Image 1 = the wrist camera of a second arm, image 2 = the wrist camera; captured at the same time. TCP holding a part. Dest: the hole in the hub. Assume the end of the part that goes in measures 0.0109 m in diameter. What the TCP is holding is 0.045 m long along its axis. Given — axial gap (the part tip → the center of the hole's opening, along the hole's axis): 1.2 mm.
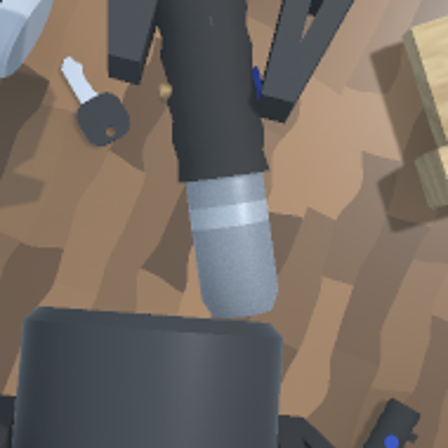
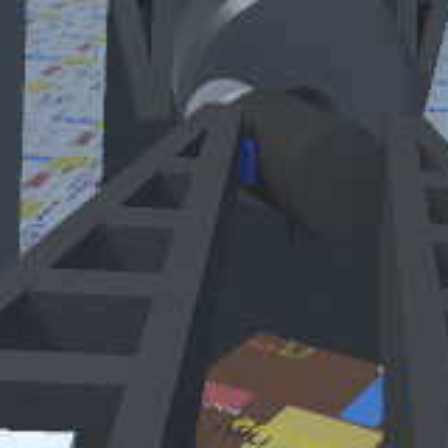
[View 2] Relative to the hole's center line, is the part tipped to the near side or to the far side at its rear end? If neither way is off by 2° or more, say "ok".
near side
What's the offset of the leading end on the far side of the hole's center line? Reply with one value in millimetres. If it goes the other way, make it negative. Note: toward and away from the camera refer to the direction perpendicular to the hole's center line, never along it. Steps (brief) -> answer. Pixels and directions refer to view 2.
View 2: leading end at (216, 114), hole at (301, 125)
View 1: leading end at (242, 312), hole at (153, 314)
Let g be the gap along the axis, d the offset away from view 2's camera, and s the offset to the right in view 2
s ≈ -10.7 mm
In view 2 it looks -6.6 mm out along the axis: 0.35 g + 0.93 d + 0.08 s = -6.6
In view 1 it looks 1.2 mm out along the axis: 1.0 g = 1.2
Solving: g = 1.2 mm, d = -6.6 mm
Final answer: -6.6
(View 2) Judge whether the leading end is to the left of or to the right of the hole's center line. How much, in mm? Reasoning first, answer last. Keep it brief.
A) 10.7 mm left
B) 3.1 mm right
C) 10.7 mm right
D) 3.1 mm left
Leading end at (216, 114), hole at (301, 125)
Gap along the axis ≈ 1.2 mm
Pushed straight in, it lands at (216, 111)
Its miss has a component of 75.2 px left
Scale that way ≈ 7.04 px/mm
Offset = 75.2 / 7.04 = 10.7 mm
Final answer: A
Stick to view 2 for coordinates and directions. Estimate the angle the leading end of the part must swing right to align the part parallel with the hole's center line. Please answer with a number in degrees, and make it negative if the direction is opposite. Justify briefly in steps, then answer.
Leading end at (216, 114)
30 mm back along its center line: (292, 155)
If it were straight, that would be at (238, 194)
The difference has a component of 64.1 px right
At about 8.51 px/mm, that's 64.1 / 8.51 = 7.5 mm
Its rear end leans asin(7.5 / 30) = 14° that way, so its leading end points left
Final answer: 14
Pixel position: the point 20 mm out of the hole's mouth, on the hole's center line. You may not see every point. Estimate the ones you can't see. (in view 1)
(163, 174)
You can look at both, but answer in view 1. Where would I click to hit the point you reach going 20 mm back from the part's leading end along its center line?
(222, 170)
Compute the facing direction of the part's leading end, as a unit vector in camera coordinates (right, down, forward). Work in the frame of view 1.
[0.14, 0.99, 0.01]
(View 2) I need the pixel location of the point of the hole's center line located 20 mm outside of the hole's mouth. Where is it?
(324, 175)
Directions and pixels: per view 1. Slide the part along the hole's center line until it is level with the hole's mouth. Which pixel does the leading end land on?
(241, 320)
